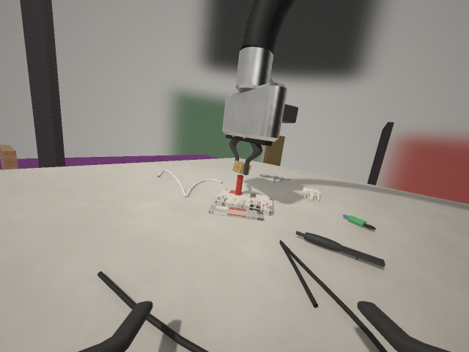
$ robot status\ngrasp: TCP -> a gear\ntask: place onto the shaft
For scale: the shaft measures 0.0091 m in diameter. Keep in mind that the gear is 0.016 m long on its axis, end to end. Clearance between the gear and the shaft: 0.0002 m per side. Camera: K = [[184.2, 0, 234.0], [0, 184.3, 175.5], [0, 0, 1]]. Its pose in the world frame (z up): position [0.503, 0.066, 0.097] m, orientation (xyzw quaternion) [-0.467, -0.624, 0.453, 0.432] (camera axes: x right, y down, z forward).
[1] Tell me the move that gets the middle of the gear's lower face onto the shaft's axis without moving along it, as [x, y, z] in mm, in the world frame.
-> [-0.1, 0.7, 0.0]
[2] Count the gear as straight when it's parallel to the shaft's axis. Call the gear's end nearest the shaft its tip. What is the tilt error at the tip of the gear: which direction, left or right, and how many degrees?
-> Left, 10°
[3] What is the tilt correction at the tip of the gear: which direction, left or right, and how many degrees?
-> Right, 10°
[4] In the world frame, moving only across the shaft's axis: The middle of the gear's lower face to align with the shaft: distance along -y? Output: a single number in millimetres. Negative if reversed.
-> -1
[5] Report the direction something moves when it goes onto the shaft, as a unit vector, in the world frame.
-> [0.00, 0.00, -1.00]
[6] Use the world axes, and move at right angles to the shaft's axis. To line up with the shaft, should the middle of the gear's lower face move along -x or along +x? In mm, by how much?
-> Can't tell exactly from this view: probably between 6 mm -x and 20 mm +x. I'd look again from closer, or from another side.
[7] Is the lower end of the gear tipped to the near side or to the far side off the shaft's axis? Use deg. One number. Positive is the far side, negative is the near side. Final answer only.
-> -5
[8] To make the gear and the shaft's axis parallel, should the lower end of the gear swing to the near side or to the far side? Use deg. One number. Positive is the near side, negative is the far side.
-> -5
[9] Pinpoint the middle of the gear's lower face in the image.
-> (240,172)
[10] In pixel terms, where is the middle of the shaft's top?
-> (240,175)
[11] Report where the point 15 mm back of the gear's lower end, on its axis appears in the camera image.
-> (243,163)
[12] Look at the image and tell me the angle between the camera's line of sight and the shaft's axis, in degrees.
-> 78°
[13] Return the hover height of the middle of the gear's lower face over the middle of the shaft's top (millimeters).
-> 4 mm
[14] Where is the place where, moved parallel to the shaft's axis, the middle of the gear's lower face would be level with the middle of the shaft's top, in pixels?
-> (240,175)
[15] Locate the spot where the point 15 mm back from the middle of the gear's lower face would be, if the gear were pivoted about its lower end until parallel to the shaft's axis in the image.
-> (241,163)
